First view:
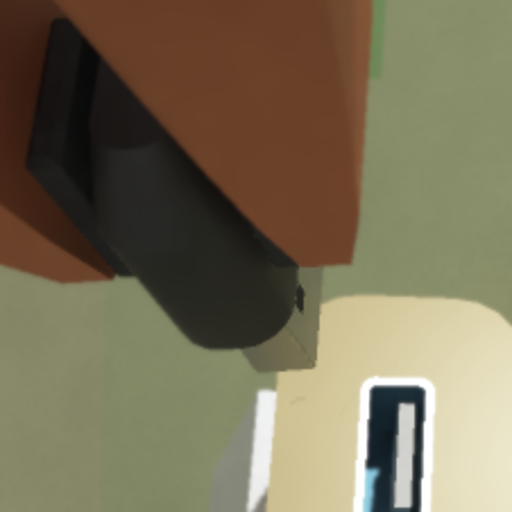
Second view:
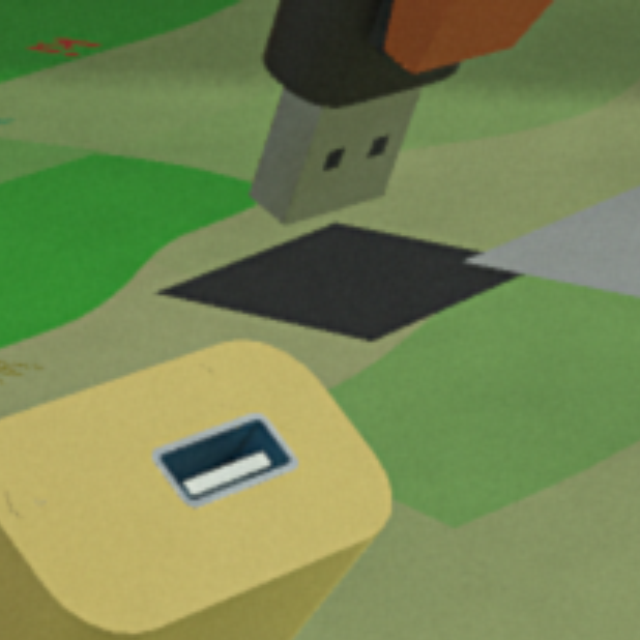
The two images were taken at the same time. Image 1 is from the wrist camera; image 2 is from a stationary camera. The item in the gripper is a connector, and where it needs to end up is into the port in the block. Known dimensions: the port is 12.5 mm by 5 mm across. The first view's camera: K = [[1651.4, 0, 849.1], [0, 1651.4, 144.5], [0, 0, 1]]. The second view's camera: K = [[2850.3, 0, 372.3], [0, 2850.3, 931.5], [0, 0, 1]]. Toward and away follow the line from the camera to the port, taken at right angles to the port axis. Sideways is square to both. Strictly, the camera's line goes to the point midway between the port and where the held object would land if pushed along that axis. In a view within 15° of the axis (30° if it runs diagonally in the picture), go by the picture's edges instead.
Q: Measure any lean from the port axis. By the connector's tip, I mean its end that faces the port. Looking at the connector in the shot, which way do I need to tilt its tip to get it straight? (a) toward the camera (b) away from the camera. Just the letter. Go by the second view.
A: b
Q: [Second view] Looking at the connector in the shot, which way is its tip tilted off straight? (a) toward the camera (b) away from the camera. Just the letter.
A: a
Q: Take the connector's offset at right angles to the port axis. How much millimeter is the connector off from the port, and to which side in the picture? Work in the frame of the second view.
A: 6.2 mm to the left
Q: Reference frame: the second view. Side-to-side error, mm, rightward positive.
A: -6.2 mm
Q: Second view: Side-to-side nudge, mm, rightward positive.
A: 6.2 mm
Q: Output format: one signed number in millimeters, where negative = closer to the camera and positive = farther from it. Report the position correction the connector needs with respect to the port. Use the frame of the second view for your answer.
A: -8.0
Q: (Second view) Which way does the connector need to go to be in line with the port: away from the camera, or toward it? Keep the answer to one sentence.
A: It needs to go toward the camera.
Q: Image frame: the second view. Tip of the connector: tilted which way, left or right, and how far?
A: 13° to the right
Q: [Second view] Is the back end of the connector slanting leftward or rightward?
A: It slants leftward.
